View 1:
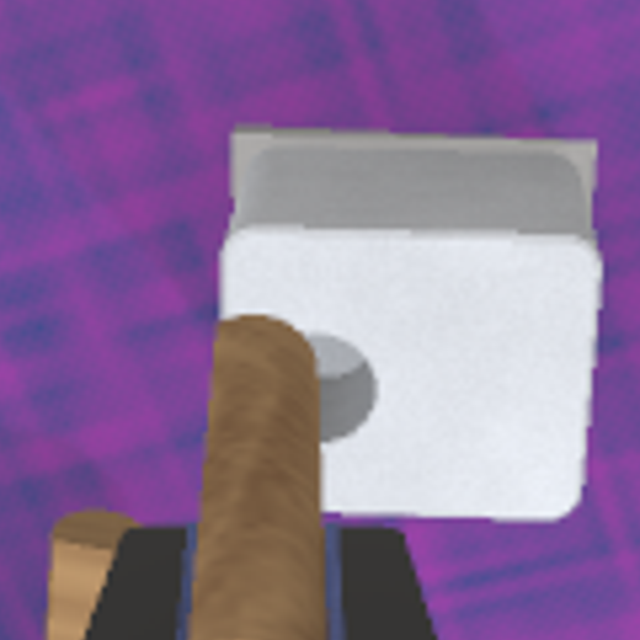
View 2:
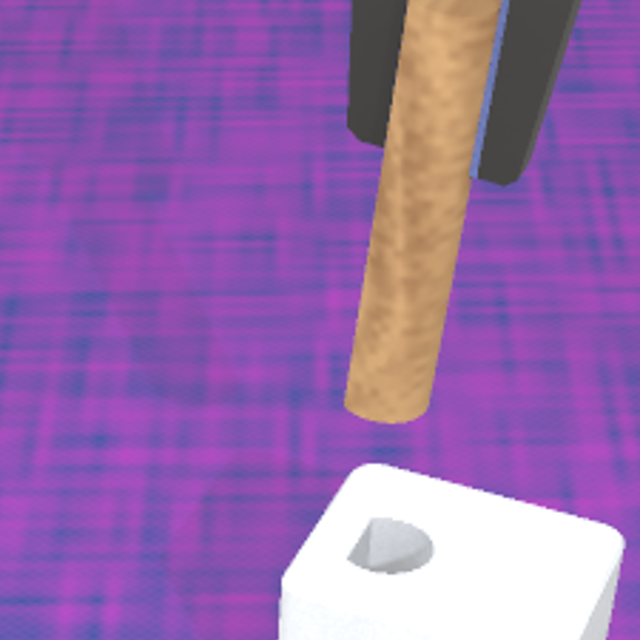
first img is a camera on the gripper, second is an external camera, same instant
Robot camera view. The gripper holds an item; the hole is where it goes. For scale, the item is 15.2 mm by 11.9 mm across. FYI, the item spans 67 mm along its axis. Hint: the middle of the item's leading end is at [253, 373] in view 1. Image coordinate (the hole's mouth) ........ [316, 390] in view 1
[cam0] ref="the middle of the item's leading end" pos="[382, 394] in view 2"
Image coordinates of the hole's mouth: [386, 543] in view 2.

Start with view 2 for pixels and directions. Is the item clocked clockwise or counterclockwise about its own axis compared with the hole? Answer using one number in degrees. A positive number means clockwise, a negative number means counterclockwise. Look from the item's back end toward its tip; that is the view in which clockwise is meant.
0
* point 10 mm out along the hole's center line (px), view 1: [311, 424]
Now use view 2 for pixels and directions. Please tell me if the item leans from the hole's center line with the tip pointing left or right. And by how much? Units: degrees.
left, 4°
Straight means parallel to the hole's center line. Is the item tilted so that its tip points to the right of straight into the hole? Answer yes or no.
no
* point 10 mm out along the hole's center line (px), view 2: [391, 491]
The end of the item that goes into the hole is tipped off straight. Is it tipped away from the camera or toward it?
away
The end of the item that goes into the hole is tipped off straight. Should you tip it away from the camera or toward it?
toward
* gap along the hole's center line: 19.6 mm
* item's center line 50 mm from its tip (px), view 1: [244, 606]
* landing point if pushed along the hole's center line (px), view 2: [371, 497]
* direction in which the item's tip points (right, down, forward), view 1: [0.00, -0.49, 0.87]
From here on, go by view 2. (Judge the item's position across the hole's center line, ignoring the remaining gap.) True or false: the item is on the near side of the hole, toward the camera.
False
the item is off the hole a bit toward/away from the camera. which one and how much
away, 12.4 mm
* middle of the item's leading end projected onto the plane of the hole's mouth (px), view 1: [267, 309]
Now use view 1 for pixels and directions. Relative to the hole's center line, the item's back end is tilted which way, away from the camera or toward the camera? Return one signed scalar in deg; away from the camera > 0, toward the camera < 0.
1
